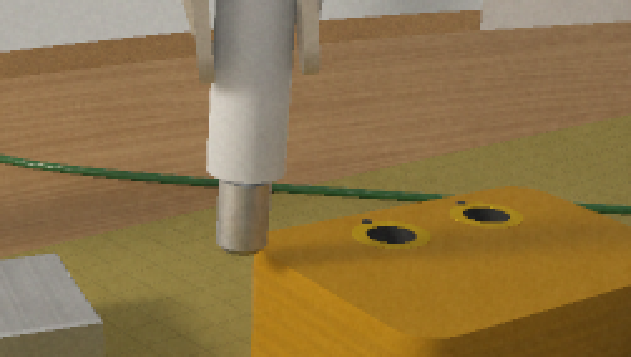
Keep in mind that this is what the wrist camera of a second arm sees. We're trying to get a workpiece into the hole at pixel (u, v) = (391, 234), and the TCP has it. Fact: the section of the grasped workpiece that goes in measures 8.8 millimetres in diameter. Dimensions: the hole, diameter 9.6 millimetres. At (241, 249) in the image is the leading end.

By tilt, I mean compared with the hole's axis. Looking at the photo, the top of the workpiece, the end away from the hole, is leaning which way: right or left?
right
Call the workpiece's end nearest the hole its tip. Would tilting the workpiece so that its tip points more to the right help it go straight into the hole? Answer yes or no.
yes
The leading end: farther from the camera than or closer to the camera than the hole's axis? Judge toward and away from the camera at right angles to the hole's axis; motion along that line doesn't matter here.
closer
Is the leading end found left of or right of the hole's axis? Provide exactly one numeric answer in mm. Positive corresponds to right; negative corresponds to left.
-26.6
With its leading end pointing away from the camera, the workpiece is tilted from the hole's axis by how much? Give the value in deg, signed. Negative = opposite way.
0
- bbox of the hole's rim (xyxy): [365, 226, 417, 243]
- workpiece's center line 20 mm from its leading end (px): (247, 136)
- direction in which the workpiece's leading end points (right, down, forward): [-0.07, 0.92, 0.38]
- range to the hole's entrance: 20.7 cm
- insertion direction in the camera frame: [-0.03, 0.92, 0.38]
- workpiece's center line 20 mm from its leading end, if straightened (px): (243, 136)
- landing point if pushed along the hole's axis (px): (241, 260)
